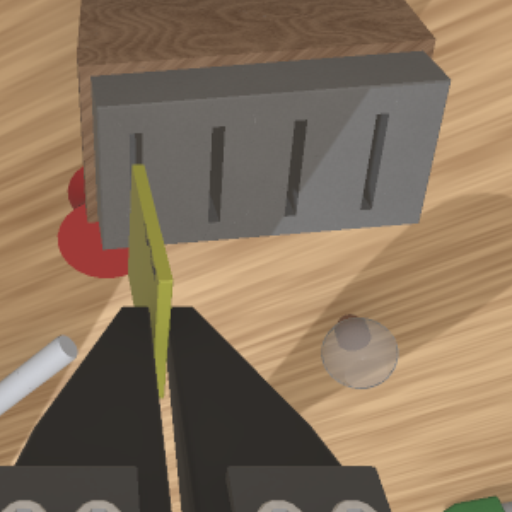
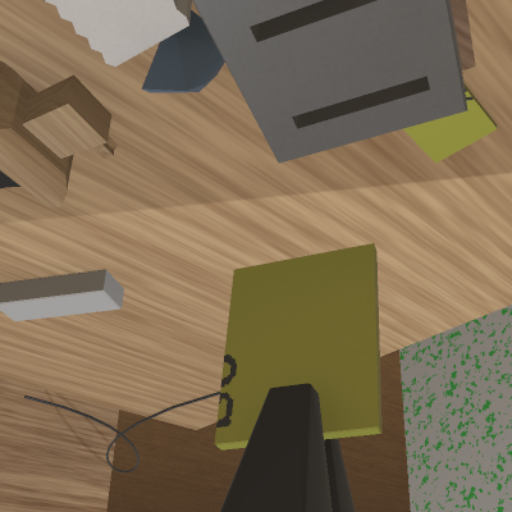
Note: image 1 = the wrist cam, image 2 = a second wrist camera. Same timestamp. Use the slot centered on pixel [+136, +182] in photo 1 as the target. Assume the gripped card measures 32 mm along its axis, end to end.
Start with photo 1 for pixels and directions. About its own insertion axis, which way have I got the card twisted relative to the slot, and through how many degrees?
Clockwise, through 3 degrees.

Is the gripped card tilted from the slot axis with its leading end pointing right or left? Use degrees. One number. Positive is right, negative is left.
0

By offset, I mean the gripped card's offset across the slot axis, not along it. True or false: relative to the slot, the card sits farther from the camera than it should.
False

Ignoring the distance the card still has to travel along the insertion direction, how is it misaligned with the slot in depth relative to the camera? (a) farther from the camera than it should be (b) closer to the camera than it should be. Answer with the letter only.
b

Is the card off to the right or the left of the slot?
It's off to the left.
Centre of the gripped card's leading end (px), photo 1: (135, 221)
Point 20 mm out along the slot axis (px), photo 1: (148, 237)
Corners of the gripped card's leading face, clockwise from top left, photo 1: (131, 164), (143, 163), (138, 272), (127, 273)
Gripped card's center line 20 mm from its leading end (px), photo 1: (150, 292)
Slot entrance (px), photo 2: (359, 103)
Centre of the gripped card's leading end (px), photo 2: (303, 259)
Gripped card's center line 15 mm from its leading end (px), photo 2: (300, 337)
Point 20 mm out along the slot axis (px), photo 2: (360, 186)
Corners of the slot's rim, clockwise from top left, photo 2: (291, 116), (427, 76), (430, 89), (297, 128)
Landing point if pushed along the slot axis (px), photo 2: (309, 136)
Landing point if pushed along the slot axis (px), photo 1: (118, 140)
